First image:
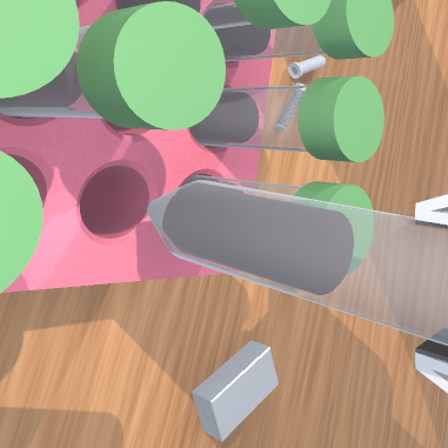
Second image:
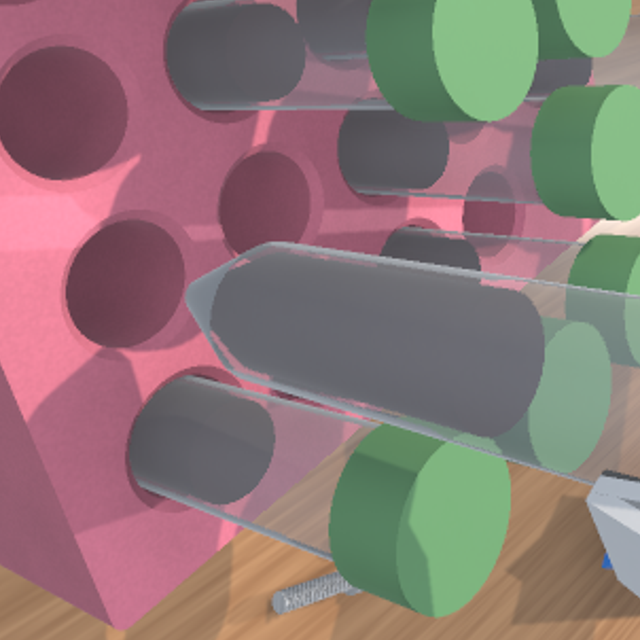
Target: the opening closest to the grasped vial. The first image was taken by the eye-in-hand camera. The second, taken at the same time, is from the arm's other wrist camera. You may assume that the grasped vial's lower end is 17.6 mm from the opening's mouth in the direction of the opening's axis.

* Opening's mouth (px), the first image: [119, 202]
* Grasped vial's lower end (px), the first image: [155, 209]
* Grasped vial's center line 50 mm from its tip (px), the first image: [293, 243]
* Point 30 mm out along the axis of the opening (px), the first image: [184, 214]
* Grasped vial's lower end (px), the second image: [199, 295]
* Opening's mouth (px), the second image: [134, 284]
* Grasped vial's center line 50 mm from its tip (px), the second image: [438, 348]
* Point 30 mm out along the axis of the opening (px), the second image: [252, 305]
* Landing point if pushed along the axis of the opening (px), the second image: [134, 283]
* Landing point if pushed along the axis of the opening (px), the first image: [119, 202]
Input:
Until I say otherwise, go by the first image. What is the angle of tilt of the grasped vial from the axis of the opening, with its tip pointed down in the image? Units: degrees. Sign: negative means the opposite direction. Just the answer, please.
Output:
-2
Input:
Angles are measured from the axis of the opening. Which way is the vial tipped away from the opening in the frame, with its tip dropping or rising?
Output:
rising
